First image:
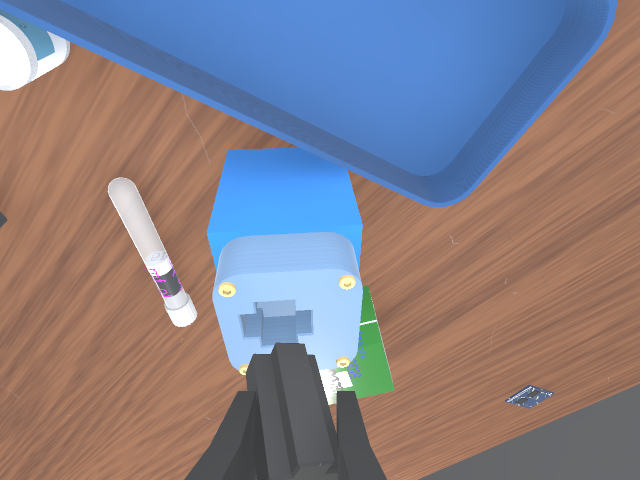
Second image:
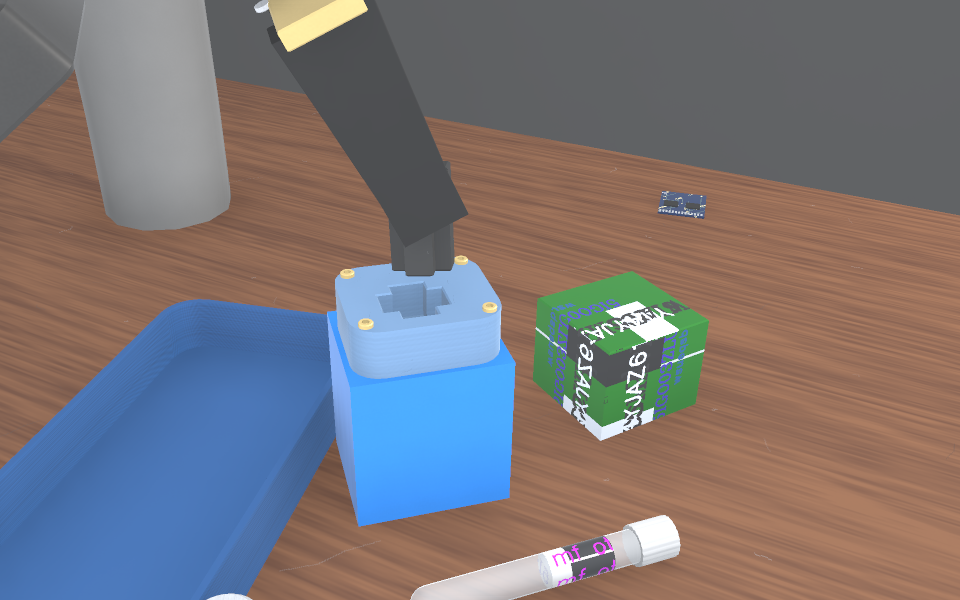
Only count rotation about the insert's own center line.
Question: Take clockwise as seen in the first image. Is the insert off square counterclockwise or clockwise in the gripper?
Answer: Clockwise
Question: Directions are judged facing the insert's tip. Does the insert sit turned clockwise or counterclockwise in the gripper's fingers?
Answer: Counterclockwise
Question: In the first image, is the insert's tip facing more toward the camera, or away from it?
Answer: Away
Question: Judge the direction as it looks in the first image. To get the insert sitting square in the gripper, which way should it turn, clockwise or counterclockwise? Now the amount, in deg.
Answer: Counterclockwise, 21.2°
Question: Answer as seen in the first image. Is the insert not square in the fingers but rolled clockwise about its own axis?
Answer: Yes
